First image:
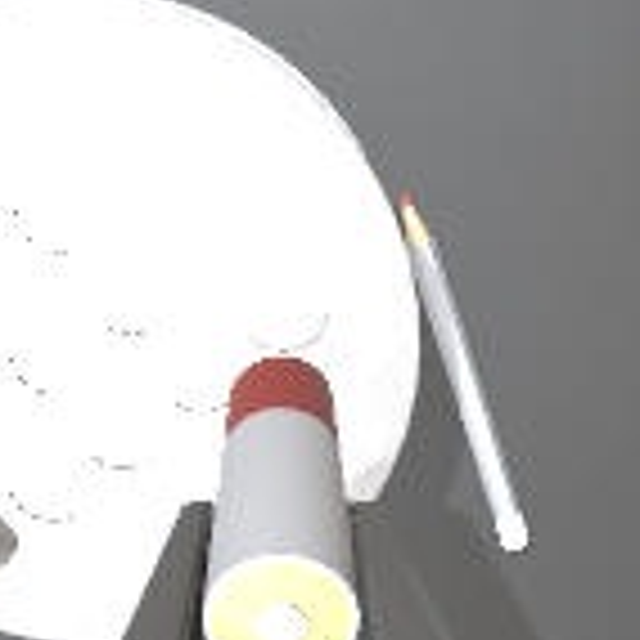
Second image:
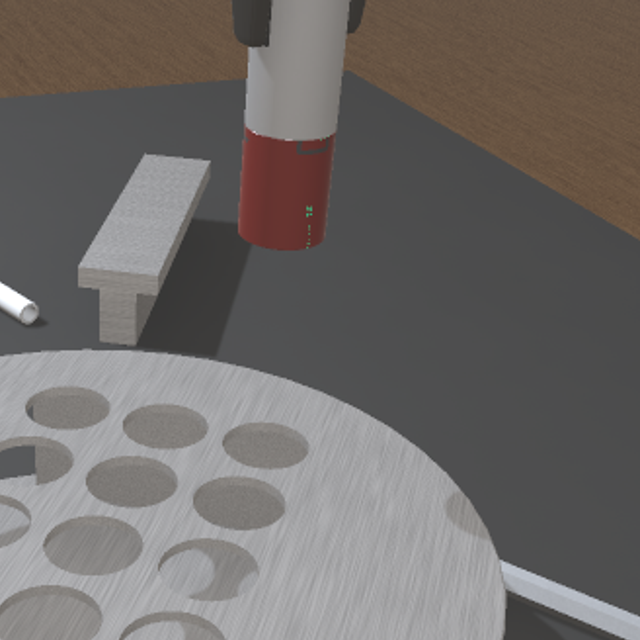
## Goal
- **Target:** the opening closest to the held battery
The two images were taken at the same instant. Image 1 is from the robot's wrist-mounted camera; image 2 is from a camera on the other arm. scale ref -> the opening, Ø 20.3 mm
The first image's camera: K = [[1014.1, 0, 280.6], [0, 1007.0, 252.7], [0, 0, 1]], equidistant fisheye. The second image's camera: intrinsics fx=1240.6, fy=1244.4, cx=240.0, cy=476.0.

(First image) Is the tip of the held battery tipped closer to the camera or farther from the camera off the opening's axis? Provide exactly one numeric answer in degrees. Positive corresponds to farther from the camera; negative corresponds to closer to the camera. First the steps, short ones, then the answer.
If it were straight, the held battery would be seen about 23° from end-on
It's seen about 23° from end-on
Its rear end leans 23 - 23 = 0°
Final answer: 0
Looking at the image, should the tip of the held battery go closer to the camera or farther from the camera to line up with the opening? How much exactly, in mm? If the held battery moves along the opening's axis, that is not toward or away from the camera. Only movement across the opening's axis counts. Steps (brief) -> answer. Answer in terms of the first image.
The first image: tip at x=280, y=403, opening at x=284, y=310
The second image: tip at x=281, y=233, opening at x=266, y=445
Let g be the gap along the axis, d the offset away from the first image's camera, and s the offset to the right in the first image
s ≈ -0.7 mm
In the first image it looks 16.3 mm out along the axis: 0.31 g + 0.95 d = 16.3
In the second image it looks 44.0 mm out along the axis: 0.85 g - 0.4 d + 0.35 s = 44.0
Solving: g = 52.1 mm, d = 0.1 mm
Final answer: Closer, 0.1 mm
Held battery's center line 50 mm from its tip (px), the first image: x=281, y=555
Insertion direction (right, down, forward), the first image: [0.00, -0.25, 0.97]
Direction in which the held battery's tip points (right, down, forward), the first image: [0.00, -0.26, 0.97]
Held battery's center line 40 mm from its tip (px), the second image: x=297, y=36
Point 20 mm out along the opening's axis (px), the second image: x=272, y=369
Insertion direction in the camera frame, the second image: [-0.06, 0.83, 0.56]
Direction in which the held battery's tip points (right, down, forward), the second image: [-0.06, 0.83, 0.56]
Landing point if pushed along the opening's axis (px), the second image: x=263, y=446
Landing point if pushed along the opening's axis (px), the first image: x=280, y=310
